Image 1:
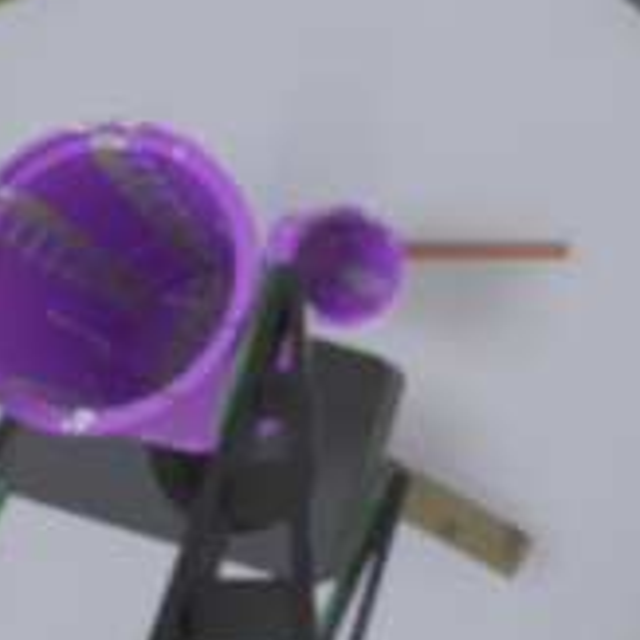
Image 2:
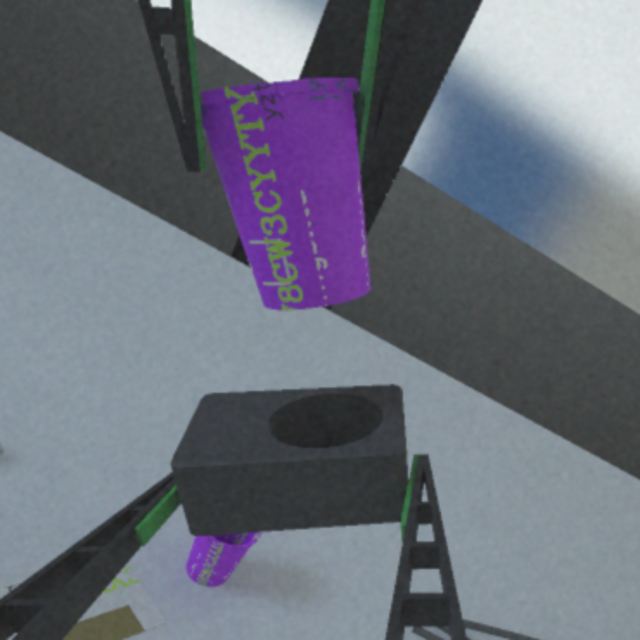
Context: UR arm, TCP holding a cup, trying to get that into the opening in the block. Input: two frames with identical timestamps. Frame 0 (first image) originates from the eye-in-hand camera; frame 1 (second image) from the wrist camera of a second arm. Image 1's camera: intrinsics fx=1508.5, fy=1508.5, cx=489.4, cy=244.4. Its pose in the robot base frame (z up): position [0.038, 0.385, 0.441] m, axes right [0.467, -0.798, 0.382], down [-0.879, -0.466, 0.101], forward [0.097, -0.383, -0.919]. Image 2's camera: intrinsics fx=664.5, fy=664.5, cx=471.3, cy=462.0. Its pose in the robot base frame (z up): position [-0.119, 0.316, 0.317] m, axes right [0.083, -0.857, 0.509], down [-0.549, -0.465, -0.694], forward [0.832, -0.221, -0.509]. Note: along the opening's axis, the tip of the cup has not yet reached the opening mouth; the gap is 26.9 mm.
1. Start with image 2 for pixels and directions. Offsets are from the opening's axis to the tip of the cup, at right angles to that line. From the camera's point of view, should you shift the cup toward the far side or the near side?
The near side

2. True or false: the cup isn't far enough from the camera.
False

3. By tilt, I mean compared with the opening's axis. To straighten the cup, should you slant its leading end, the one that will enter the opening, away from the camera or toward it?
away

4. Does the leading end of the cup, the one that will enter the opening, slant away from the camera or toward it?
toward

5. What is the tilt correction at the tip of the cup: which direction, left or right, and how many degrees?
Left, 4.8°

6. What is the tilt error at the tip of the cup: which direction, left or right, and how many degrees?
Right, 4.8°
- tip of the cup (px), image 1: [217, 358]
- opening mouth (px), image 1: [238, 439]
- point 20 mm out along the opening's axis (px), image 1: [204, 434]
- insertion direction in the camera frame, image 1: [0.07, 0.16, 0.98]
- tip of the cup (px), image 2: [317, 295]
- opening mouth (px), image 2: [326, 418]
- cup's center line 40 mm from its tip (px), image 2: [276, 100]
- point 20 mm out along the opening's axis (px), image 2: [316, 340]
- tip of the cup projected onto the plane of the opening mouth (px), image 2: [330, 399]
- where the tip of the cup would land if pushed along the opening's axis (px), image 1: [261, 374]

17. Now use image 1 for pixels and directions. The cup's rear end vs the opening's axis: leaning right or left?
left

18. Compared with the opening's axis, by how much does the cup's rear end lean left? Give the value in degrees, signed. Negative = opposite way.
3.6

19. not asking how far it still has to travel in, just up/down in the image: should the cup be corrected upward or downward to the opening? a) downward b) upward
a

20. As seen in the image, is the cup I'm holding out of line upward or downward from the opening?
upward
